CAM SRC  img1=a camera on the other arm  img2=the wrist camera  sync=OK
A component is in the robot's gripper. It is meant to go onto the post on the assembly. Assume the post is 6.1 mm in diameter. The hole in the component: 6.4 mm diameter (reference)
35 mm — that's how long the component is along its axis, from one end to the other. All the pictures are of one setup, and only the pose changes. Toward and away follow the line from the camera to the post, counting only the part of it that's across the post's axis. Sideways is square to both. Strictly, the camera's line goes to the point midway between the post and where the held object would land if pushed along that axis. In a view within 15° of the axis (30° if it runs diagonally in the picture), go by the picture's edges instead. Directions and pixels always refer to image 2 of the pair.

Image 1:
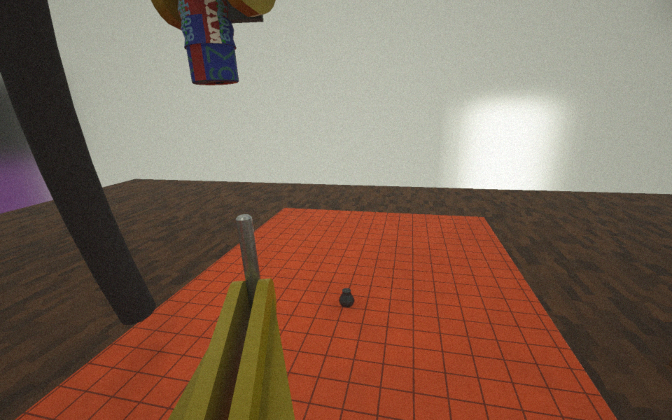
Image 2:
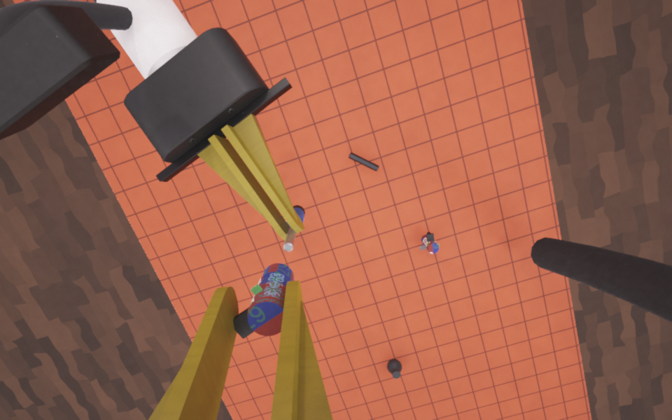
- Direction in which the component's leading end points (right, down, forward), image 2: [-0.04, -0.25, 0.97]

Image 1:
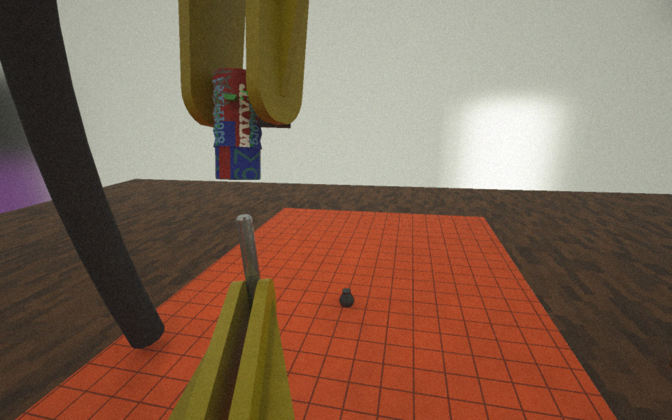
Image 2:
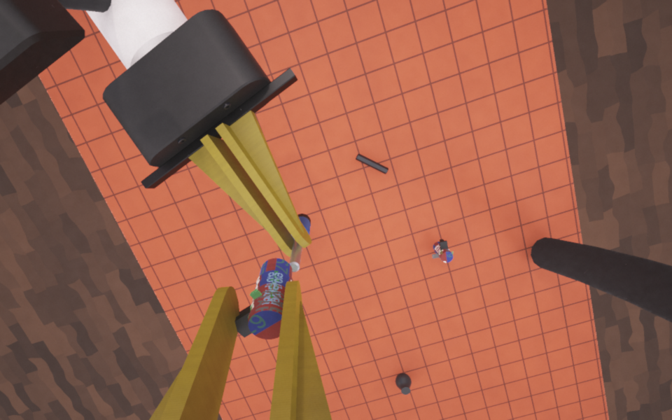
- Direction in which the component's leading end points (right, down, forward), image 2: [-0.06, -0.43, 0.90]

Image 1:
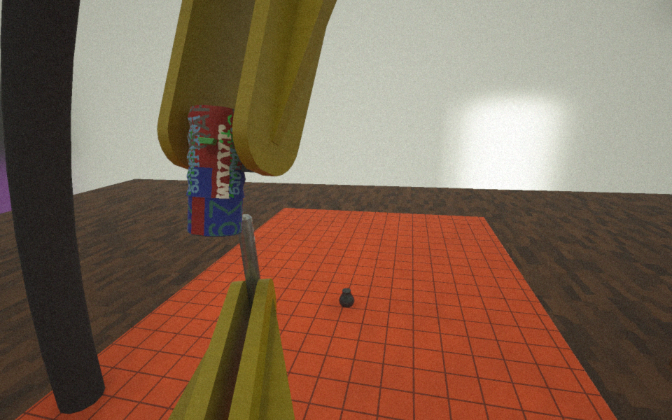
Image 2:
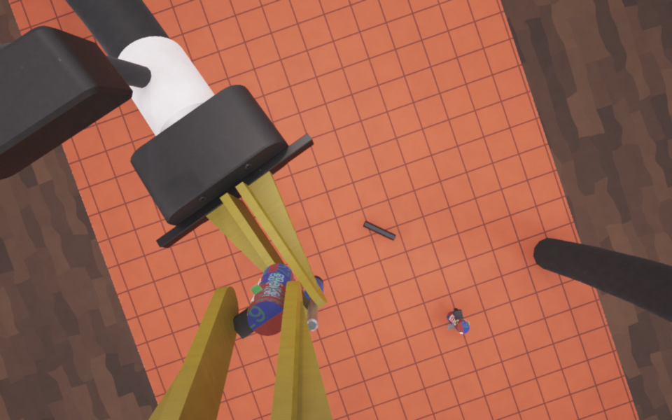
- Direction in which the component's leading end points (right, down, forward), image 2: [-0.04, -0.24, 0.97]

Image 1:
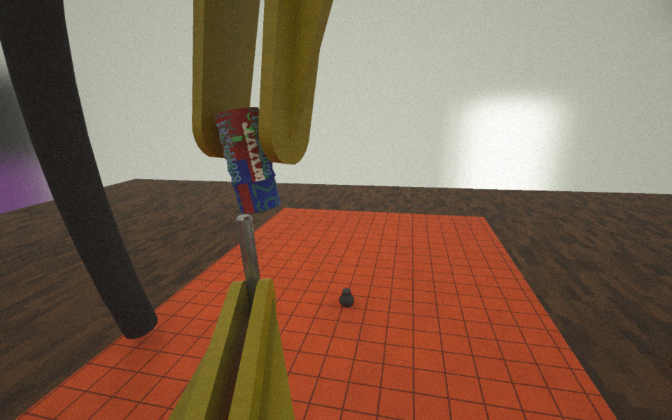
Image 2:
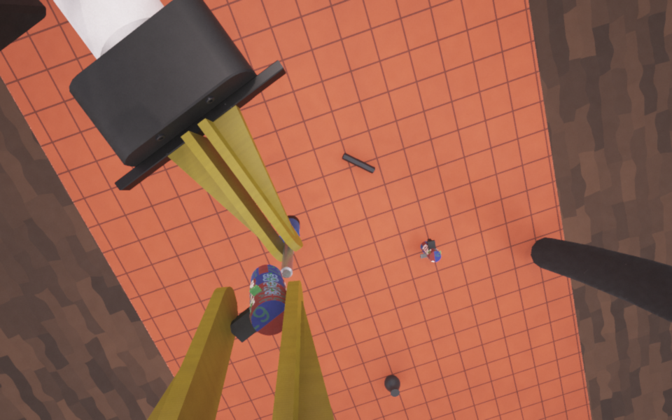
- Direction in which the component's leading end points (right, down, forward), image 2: [-0.24, -0.22, 0.94]

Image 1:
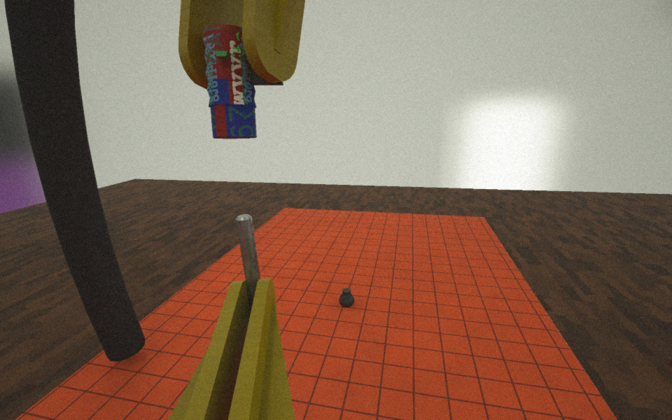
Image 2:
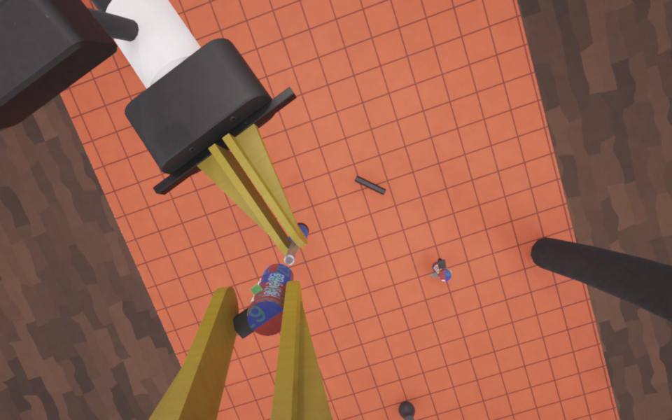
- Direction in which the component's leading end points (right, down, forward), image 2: [-0.04, -0.24, 0.97]
